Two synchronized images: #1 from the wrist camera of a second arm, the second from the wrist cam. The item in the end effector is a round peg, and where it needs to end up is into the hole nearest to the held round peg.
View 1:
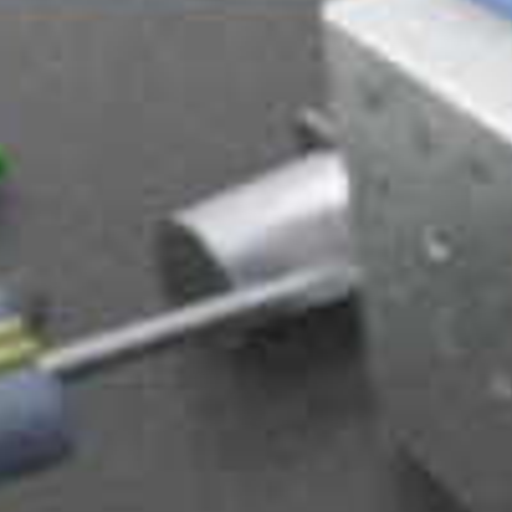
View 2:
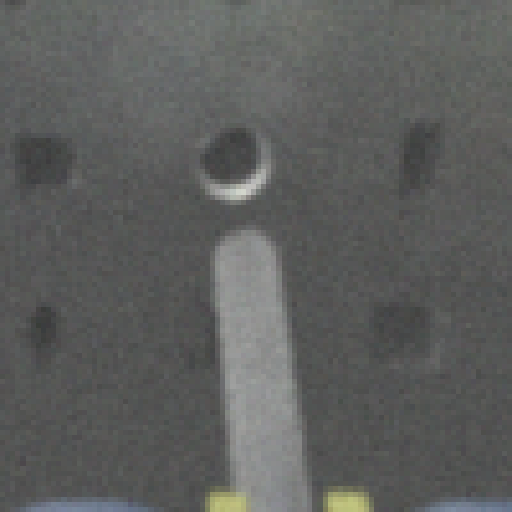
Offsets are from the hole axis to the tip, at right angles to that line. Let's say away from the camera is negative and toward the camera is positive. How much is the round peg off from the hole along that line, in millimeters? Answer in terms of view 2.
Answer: -1.5 mm
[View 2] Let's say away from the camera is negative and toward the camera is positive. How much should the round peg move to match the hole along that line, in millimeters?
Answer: +1.5 mm
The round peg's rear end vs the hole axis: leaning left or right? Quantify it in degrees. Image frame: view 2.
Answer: left, 1°
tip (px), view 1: (361, 270)
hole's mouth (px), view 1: (434, 235)
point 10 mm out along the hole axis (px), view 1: (371, 257)
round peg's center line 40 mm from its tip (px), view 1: (94, 356)
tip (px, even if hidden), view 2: (243, 243)
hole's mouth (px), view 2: (232, 161)
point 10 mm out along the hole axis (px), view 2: (241, 215)
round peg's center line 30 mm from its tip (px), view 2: (265, 439)
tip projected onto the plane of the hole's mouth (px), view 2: (233, 179)
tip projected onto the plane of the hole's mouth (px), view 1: (435, 245)
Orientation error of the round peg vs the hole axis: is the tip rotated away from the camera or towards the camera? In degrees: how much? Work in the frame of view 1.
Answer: towards, 1°
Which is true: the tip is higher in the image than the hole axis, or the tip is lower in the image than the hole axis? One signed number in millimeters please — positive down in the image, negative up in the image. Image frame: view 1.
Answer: 1.3
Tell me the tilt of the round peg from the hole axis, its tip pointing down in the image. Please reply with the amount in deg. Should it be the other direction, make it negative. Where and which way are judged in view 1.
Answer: 1
